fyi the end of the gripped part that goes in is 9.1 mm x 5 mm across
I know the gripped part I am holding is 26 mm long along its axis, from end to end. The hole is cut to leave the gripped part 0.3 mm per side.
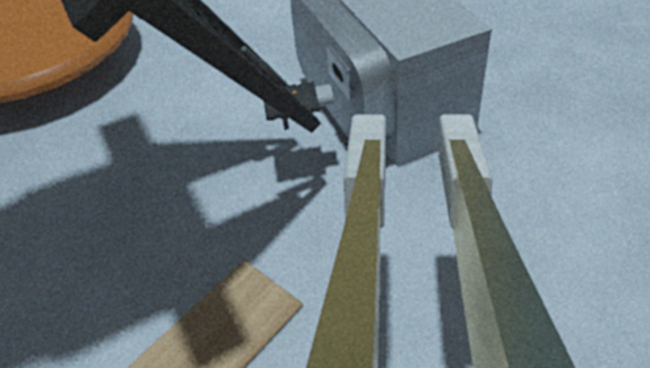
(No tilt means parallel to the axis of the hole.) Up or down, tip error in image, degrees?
Down 9°
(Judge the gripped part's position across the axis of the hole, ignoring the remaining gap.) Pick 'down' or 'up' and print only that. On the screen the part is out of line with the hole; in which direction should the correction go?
up
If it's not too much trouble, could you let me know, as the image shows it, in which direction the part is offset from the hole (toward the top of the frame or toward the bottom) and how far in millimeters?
Toward the bottom of the frame, 7 mm
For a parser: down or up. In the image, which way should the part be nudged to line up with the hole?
up
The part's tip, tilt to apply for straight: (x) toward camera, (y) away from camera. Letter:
y
